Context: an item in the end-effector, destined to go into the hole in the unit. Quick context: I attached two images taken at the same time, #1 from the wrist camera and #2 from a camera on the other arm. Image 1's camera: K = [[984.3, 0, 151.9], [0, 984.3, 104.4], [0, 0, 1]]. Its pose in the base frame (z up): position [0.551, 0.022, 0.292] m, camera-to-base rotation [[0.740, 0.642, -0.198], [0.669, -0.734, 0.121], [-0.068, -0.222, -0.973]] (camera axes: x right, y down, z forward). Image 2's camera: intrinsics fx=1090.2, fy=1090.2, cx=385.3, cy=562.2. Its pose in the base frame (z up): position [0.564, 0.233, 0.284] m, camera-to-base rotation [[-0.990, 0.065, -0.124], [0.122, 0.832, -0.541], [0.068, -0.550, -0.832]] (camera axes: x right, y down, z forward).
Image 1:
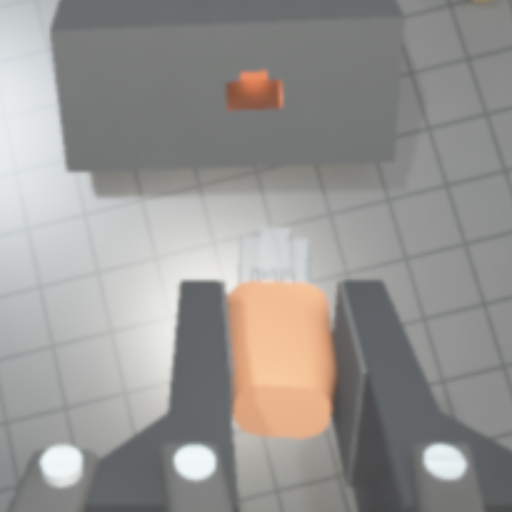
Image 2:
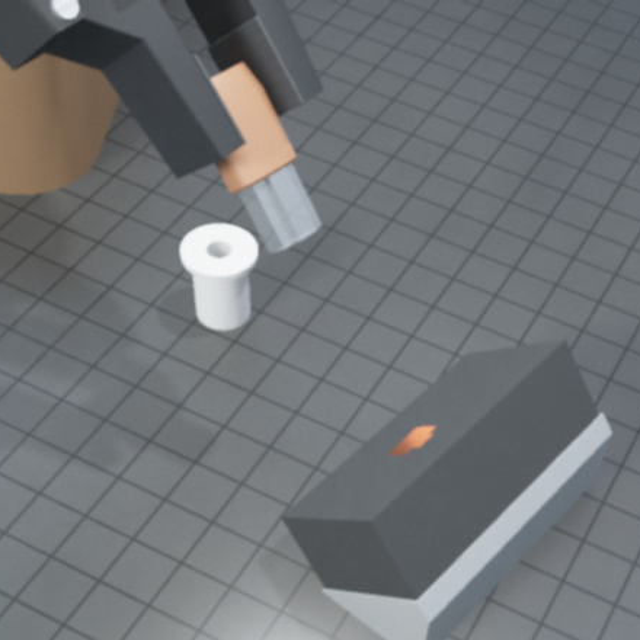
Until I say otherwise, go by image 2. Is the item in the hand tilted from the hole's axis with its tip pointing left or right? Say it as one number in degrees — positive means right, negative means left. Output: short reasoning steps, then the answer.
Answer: Tip at [296, 240]
30 mm back along its center line: [230, 110]
If it were straight, that would be at [227, 112]
The difference has a component of 4.2 px right
At about 4.7 px/mm, that's 4.2 / 4.7 = 0.9 mm
Its back end leans asin(0.9 / 30) = 2° that way, so its tip points left
Final answer: -2

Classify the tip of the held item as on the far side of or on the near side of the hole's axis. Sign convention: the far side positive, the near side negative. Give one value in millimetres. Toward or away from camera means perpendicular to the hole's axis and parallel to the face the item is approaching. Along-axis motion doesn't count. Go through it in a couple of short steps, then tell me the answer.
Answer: Image 2: tip at [296, 240], hole at [411, 441]
Image 1: tip at [273, 251], hole at [254, 95]
Let g be the gap along the axis, d the offset away from image 2's camera, and s the offset to the right in image 2
s ≈ -1.3 mm
In image 2 it looks 51.8 mm out along the axis: 0.94 g + 0.34 d = 51.8
In image 1 it looks 0.2 mm across the axis (right is positive): -0.64 d - 0.77 s = 0.2
Solving: g = 54.7 mm, d = 1.3 mm
Final answer: 1.3
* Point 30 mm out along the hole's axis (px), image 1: [262, 167]
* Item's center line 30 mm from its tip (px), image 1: [279, 376]
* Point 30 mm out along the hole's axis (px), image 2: [353, 334]
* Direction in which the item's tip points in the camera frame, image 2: [0.43, 0.81, 0.40]
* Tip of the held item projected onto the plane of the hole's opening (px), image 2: [405, 442]
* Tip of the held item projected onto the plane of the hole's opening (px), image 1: [255, 102]
